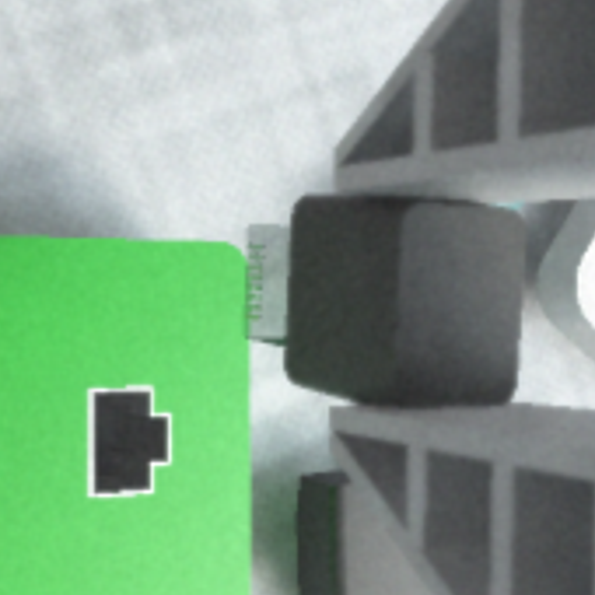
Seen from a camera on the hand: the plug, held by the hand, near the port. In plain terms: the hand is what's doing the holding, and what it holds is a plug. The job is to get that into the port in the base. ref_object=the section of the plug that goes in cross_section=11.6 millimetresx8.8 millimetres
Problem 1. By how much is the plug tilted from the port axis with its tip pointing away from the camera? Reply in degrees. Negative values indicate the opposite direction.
-2
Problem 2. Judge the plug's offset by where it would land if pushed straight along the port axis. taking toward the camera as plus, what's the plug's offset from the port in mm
-5 mm
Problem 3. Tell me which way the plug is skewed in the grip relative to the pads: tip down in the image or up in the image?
Up
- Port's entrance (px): (121, 441)
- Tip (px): (273, 281)
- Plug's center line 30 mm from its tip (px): (439, 304)
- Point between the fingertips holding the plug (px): (412, 299)
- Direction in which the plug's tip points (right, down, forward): [-0.50, -0.07, 0.86]
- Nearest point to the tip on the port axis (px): (208, 467)
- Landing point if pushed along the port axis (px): (177, 284)
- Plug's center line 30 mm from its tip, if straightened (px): (430, 275)
